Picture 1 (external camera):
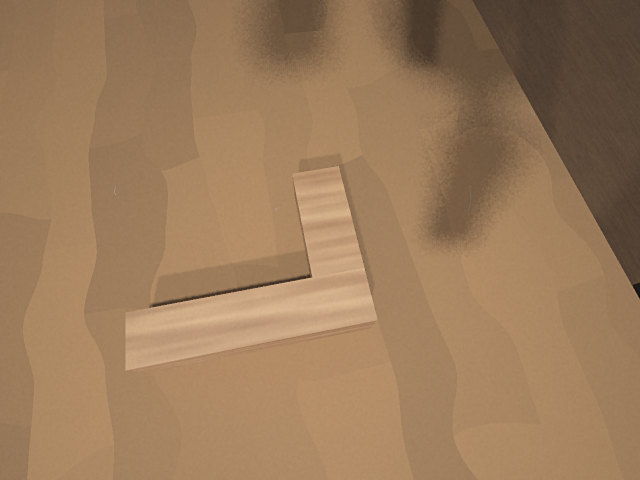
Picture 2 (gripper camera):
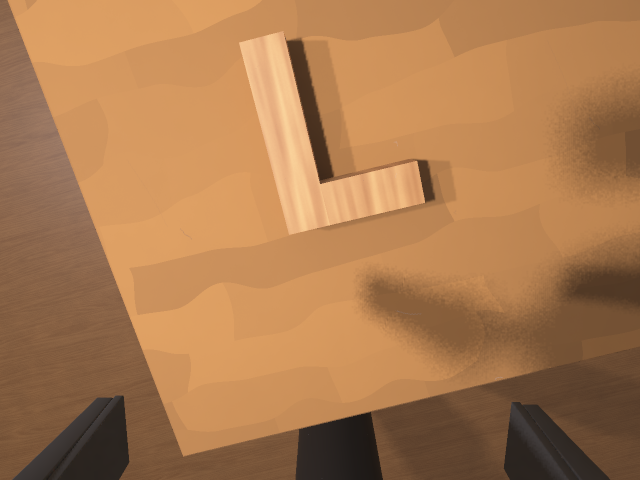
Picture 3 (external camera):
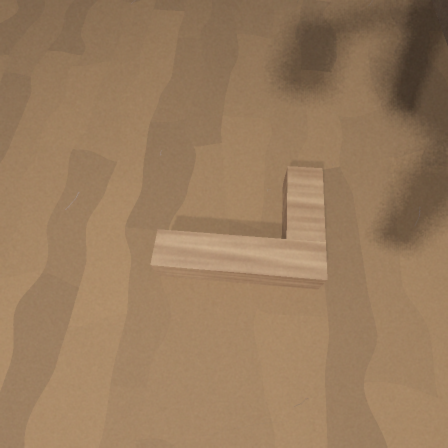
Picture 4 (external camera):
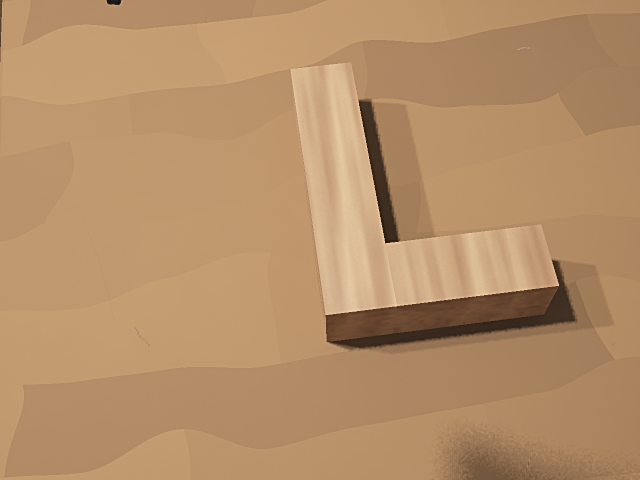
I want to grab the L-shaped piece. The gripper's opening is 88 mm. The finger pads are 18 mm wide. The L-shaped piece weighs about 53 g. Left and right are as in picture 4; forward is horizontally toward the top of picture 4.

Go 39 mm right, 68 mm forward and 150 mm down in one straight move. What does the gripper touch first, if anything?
Nothing
